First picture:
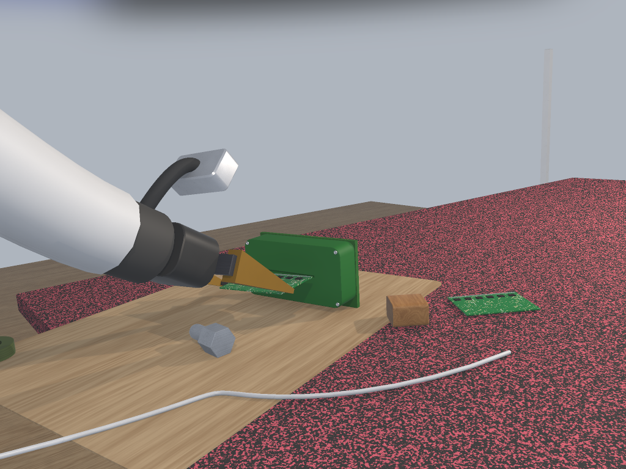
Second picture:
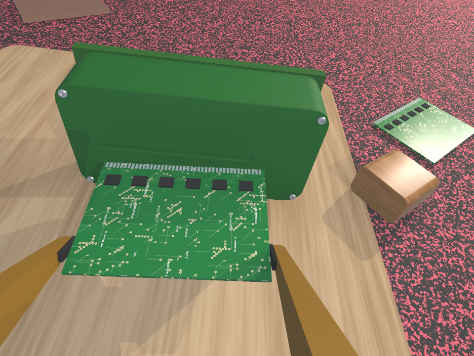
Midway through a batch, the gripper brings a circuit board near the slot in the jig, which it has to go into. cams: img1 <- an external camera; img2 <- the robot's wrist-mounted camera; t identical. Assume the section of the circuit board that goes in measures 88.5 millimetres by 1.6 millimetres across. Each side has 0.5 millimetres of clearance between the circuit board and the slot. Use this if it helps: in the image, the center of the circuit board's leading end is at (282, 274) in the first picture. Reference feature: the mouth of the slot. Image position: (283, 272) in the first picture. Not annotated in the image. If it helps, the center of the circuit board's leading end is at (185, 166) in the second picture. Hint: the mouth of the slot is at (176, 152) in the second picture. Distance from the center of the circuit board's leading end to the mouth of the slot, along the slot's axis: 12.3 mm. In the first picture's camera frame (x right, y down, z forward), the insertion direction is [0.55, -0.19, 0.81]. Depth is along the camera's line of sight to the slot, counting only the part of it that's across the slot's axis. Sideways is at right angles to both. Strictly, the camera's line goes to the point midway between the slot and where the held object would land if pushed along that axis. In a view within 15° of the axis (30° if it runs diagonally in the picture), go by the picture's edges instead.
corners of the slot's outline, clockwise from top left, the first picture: (256, 268), (313, 275), (313, 277), (256, 270)
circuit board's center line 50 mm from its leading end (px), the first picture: (257, 286)
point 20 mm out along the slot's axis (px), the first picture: (274, 277)
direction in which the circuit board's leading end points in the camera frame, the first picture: [0.54, -0.22, 0.81]
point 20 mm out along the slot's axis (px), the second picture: (171, 177)
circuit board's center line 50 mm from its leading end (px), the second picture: (172, 246)
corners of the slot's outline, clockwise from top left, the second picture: (100, 143), (250, 158), (249, 161), (100, 147)
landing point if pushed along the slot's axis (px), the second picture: (187, 151)
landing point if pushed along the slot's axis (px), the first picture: (288, 272)
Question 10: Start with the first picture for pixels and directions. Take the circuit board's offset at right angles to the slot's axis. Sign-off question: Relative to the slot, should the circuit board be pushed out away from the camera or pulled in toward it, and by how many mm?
Out away from the camera, 7 mm
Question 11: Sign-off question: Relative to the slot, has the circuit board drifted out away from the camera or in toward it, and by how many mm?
In toward the camera, 7 mm
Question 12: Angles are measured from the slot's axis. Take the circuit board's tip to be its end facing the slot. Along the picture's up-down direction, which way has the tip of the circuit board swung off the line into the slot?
Upward
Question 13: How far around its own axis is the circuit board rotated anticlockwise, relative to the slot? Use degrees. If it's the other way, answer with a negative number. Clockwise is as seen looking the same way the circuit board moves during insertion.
+3
